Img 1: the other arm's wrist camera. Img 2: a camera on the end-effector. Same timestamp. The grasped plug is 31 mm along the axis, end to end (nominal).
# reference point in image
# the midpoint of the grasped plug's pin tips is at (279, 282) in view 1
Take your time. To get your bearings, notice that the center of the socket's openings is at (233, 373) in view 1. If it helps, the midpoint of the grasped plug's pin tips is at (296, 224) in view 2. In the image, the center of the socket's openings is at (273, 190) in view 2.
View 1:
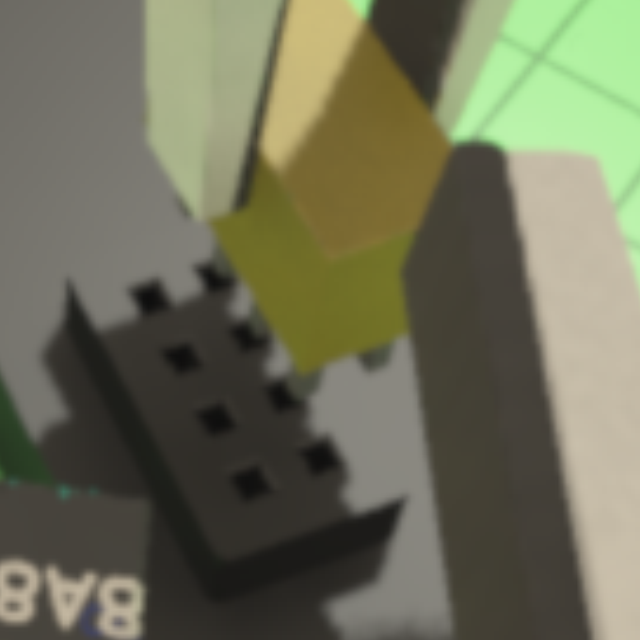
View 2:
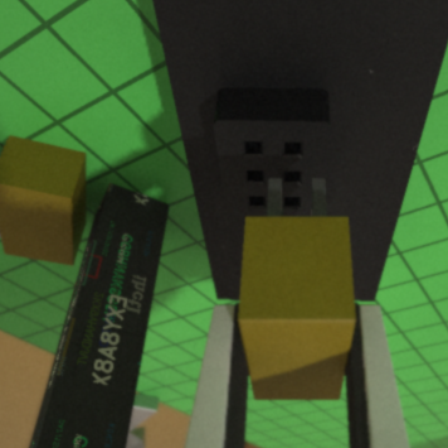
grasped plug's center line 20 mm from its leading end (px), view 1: (305, 167)
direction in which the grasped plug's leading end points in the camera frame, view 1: [0.01, 0.65, 0.76]
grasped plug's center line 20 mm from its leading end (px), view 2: (296, 309)
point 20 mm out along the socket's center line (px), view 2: (271, 265)
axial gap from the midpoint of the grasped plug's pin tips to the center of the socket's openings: 11 mm
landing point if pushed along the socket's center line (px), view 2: (296, 183)
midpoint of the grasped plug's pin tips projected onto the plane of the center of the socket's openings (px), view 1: (265, 340)

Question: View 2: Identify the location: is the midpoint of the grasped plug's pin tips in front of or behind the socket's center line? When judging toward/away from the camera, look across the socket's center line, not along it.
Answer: in front

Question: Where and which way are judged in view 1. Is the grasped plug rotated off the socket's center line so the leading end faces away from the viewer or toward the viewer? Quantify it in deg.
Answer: 0 degrees
